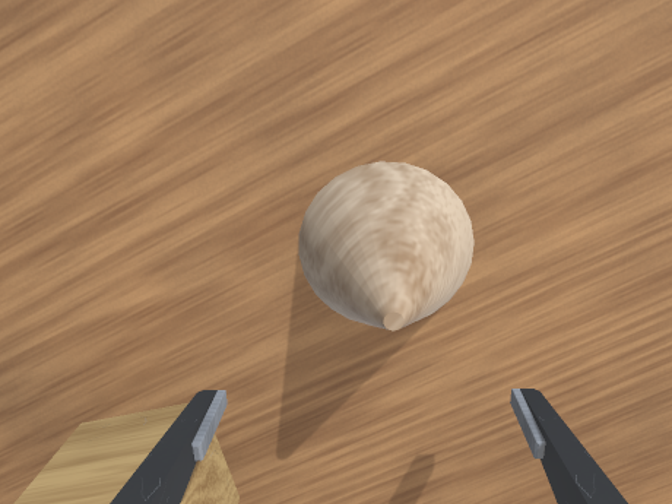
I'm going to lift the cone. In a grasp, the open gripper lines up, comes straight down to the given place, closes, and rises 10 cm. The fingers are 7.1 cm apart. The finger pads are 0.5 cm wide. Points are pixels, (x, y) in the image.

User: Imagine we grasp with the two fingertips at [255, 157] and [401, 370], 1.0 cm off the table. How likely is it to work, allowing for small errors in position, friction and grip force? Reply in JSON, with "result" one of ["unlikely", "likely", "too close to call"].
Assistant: {"result": "unlikely"}
